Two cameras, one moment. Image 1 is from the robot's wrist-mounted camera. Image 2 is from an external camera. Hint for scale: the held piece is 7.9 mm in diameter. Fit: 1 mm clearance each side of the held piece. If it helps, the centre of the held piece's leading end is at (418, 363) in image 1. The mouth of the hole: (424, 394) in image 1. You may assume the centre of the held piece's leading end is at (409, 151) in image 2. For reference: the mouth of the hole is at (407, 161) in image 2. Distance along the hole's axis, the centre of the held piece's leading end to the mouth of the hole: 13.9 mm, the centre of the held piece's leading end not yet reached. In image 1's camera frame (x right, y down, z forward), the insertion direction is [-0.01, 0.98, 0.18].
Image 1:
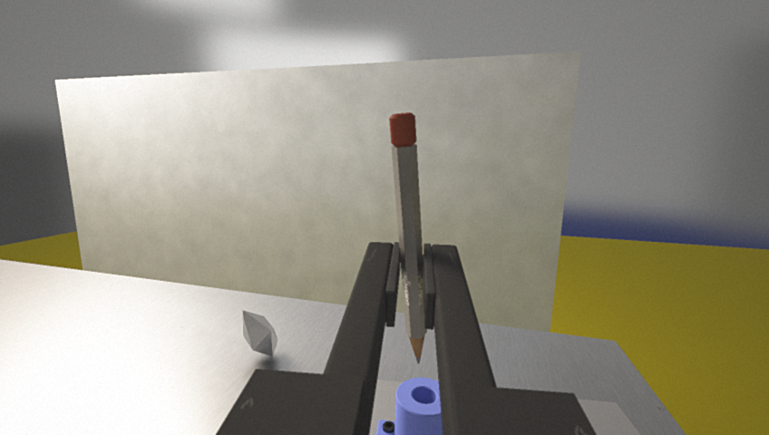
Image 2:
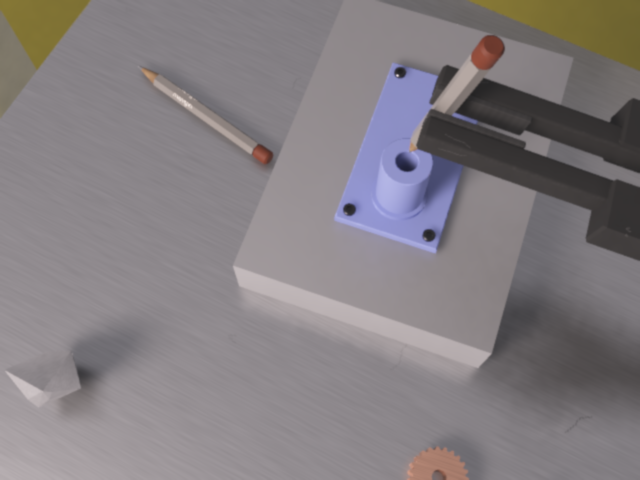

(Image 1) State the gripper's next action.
Swing the held piece's upper end 4.6 degrees right and 10.8 degrees farther from the camera, pivoting on its leading end. Shift the held piece 2.8 mm right. Then push it straight in.
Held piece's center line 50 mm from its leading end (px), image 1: (410, 249)
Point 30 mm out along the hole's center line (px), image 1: (427, 325)
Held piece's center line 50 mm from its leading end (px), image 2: (446, 104)
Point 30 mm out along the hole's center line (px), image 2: (415, 126)
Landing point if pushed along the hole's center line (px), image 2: (406, 166)
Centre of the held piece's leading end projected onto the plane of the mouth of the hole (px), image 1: (417, 394)
